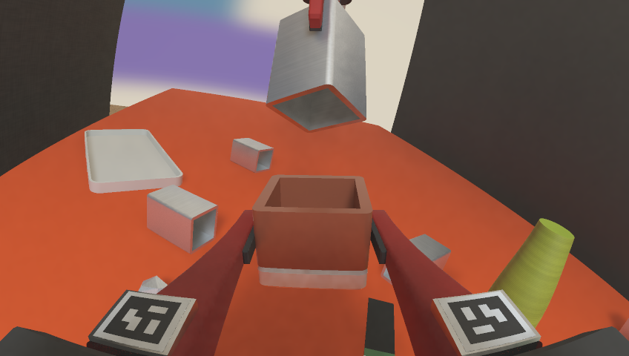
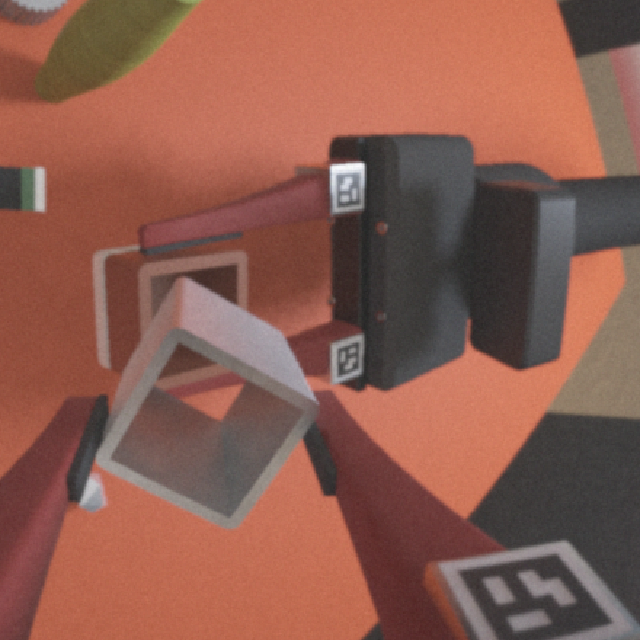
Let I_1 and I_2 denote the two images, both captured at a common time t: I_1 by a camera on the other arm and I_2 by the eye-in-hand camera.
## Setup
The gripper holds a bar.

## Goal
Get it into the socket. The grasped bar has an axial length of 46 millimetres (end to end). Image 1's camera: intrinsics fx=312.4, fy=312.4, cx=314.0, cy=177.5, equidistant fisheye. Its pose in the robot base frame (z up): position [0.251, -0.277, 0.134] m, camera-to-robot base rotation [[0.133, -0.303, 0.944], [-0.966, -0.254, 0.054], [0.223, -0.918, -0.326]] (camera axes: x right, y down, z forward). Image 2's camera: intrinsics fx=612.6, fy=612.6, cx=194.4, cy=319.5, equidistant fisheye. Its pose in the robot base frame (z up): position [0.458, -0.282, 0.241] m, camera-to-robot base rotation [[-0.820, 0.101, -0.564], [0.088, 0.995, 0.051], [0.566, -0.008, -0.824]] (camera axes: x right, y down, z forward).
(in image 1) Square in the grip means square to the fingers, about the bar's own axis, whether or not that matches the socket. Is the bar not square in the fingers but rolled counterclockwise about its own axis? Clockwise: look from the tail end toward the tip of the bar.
no
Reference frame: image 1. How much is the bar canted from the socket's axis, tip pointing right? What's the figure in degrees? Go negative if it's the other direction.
-4
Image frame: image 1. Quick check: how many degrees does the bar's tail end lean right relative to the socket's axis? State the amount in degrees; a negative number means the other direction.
+4
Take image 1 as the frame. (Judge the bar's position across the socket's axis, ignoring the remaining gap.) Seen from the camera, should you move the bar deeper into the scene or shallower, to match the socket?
Shallower
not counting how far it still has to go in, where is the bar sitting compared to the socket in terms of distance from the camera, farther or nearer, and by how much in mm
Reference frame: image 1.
farther, 17.0 mm
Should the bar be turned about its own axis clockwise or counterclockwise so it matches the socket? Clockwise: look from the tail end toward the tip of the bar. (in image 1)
counterclockwise
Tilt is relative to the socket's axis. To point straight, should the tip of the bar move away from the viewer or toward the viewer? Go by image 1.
away
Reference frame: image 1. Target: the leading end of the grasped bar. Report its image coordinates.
(317, 111)
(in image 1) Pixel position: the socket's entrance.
(314, 191)
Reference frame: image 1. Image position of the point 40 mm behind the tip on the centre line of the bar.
(322, 36)
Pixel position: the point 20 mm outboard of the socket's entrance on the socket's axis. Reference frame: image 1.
(314, 136)
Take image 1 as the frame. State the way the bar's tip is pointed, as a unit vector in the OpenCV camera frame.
[-0.06, 0.96, -0.29]
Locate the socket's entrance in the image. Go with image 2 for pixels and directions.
(196, 320)
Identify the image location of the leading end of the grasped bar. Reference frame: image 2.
(202, 356)
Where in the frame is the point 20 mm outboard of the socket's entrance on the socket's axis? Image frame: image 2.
(239, 336)
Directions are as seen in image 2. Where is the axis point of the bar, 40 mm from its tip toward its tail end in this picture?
(205, 423)
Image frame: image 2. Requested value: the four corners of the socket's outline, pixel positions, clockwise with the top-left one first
(150, 276), (237, 263), (237, 358), (154, 380)
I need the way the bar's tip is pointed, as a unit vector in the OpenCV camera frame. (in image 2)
[0.00, -0.25, 0.97]
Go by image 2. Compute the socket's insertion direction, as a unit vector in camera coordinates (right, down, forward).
[-0.57, -0.22, 0.79]
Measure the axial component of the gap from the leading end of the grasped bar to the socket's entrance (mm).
26.7 mm
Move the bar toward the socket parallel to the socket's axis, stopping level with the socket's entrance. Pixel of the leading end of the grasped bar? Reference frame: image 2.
(147, 331)
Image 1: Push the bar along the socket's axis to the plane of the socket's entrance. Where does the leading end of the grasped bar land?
(317, 176)
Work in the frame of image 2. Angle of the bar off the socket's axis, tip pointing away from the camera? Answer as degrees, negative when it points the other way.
+32
